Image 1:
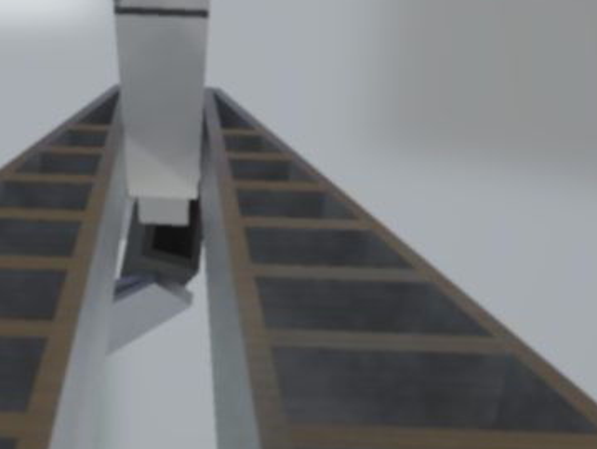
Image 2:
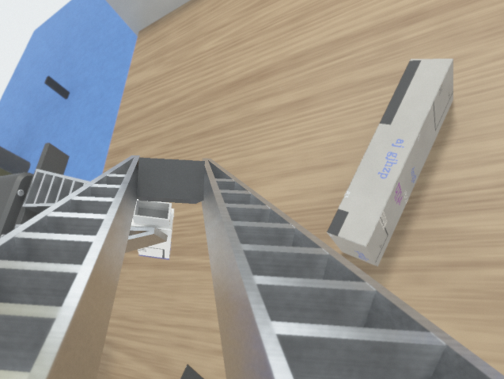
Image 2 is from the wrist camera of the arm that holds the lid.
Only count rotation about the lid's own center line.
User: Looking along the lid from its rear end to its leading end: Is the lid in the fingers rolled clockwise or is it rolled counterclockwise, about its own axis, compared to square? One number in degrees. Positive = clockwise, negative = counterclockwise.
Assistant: 0
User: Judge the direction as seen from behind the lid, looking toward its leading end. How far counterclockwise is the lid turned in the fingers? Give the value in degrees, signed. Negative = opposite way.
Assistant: 0
